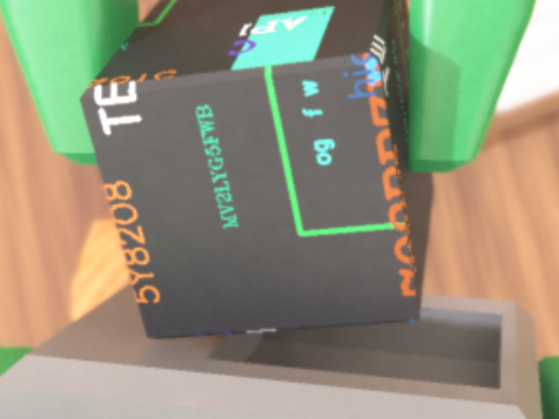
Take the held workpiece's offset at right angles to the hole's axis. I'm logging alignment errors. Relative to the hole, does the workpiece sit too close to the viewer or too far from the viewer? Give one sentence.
It sits too far from the viewer.
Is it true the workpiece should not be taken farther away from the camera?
Yes
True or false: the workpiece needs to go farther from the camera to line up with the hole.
False
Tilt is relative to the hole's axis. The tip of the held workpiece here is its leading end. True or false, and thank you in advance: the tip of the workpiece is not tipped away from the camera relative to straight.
False
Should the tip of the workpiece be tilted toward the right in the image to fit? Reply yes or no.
no
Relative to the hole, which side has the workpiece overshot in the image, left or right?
Left
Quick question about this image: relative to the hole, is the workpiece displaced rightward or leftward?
It's displaced leftward.
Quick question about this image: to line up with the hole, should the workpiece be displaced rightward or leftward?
It should be displaced rightward.
